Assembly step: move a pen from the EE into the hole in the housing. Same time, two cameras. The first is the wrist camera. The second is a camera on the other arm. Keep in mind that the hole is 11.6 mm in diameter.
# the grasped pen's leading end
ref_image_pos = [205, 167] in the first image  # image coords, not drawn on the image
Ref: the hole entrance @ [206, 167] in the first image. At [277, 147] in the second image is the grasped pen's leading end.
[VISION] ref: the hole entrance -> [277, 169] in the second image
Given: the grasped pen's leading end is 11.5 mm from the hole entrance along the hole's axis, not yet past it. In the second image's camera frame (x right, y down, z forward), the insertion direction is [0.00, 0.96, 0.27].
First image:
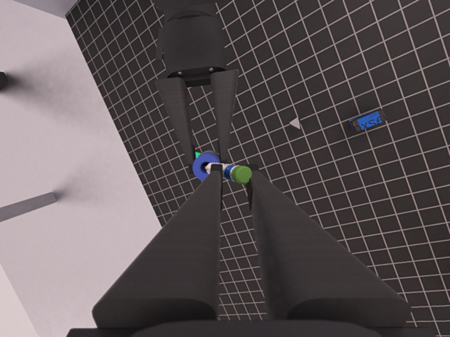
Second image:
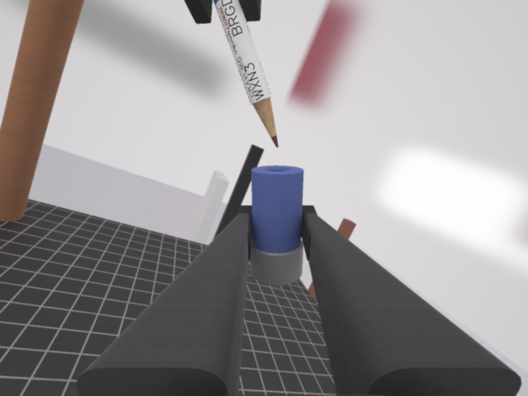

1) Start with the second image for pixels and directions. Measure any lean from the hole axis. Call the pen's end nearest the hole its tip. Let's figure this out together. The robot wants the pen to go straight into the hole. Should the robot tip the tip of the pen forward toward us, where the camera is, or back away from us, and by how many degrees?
Forward toward us, 2.1 degrees.
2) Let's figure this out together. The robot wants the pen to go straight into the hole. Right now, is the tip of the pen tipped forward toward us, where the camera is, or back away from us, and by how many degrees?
Back away from us, 2.1 degrees.
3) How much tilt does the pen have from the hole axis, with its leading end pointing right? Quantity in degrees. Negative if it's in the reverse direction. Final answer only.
20.1
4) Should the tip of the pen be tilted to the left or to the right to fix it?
The tip should be tilted to the left.
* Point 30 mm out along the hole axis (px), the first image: [203, 172]
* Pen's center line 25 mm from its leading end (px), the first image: [212, 168]
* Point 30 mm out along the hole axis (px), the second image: [278, 109]
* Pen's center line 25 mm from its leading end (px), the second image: [260, 98]
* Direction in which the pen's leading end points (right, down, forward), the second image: [0.35, 0.90, 0.27]
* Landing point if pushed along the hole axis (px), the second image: [277, 169]
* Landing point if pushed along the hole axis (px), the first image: [206, 165]
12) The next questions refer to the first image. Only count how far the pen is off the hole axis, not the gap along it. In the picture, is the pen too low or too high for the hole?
It's too high in the picture.
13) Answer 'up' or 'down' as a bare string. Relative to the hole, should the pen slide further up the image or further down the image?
down
